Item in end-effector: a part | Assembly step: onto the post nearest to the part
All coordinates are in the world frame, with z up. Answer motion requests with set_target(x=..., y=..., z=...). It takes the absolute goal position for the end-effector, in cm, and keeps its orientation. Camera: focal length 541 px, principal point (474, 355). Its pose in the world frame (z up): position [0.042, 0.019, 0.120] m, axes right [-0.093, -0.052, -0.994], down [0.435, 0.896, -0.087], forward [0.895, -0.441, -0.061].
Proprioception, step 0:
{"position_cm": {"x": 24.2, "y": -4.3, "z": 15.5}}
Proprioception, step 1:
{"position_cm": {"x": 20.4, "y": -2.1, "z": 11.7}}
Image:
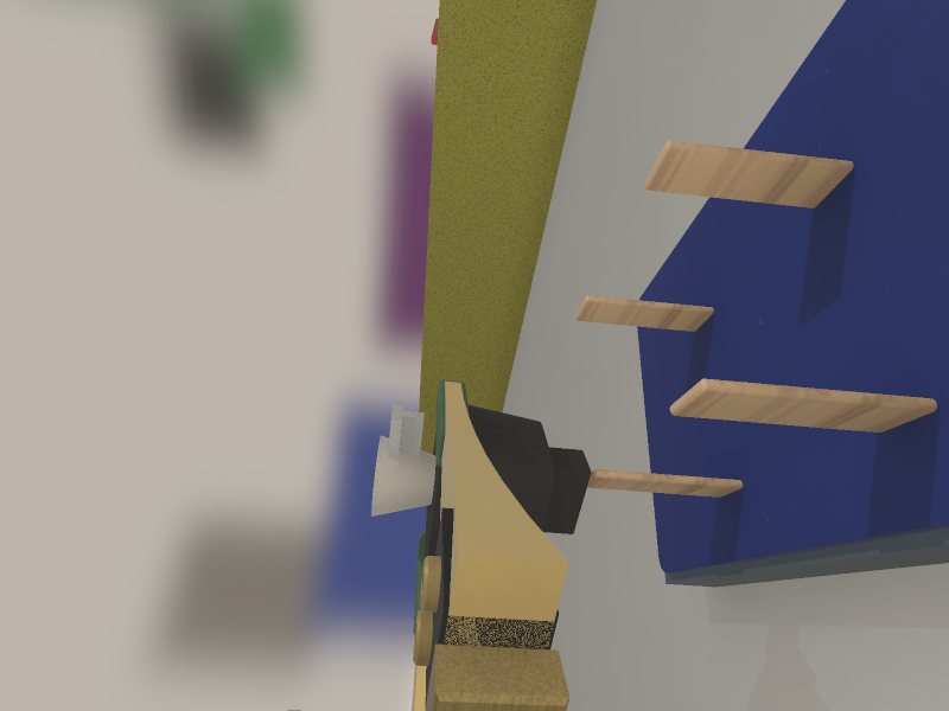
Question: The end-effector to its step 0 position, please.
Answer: set_target(x=24.2, y=-4.3, z=15.5)
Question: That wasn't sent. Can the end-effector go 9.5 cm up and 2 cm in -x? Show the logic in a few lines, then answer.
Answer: Now at {"x": 20.4, "y": -2.1, "z": 11.7}
Move by {"x": -2.0, "y": 0.0, "z": 9.5}
x: 20.4 - 2.0 = 18.4
y: -2.1 + 0.0 = -2.1
z: 11.7 + 9.5 = 21.2
Final answer: set_target(x=18.4, y=-2.1, z=21.2)
